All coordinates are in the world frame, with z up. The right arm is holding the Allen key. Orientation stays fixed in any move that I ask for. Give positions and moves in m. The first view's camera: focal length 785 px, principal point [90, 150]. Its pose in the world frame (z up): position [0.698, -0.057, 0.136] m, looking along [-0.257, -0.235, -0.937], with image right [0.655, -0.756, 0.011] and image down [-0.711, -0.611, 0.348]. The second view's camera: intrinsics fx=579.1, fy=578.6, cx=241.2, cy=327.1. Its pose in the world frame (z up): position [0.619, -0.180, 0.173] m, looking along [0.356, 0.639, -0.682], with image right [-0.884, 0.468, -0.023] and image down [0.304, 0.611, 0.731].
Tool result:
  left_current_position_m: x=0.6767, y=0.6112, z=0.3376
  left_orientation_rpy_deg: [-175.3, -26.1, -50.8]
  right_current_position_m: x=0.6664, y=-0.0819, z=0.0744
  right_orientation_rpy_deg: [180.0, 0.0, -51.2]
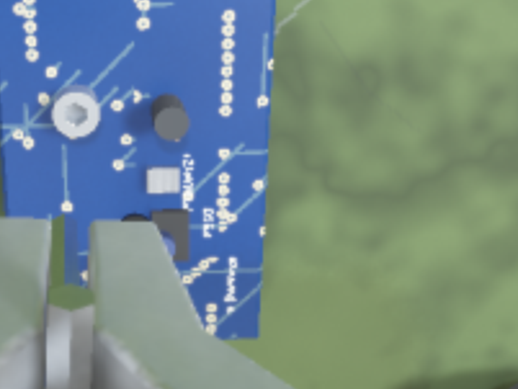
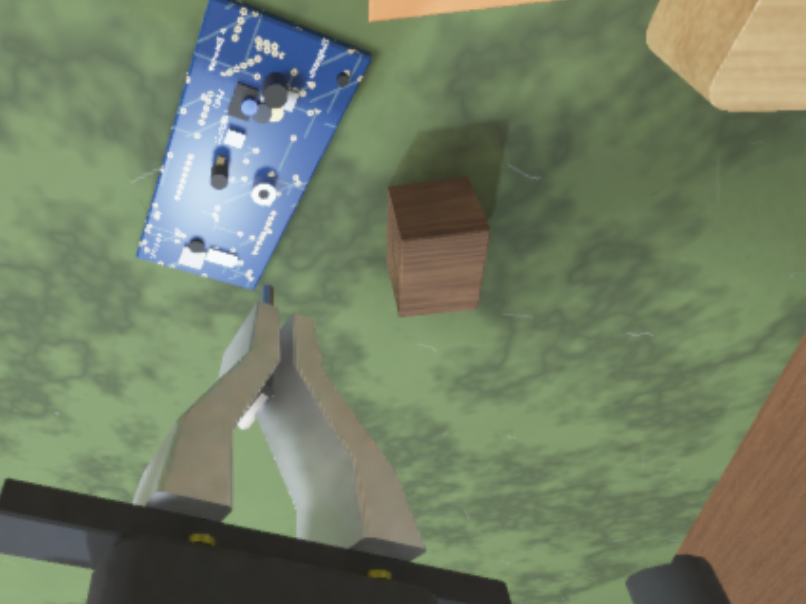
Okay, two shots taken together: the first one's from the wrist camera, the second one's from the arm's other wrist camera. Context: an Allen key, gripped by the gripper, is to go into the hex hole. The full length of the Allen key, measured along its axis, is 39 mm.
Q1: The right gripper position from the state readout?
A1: x=0.6664, y=-0.0819, z=0.0744
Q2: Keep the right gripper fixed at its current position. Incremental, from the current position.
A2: x=0.0000, y=0.0000, z=0.0000
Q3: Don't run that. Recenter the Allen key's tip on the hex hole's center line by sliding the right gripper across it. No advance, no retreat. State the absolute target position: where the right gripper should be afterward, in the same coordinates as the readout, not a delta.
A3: x=0.6666, y=-0.0832, z=0.0744
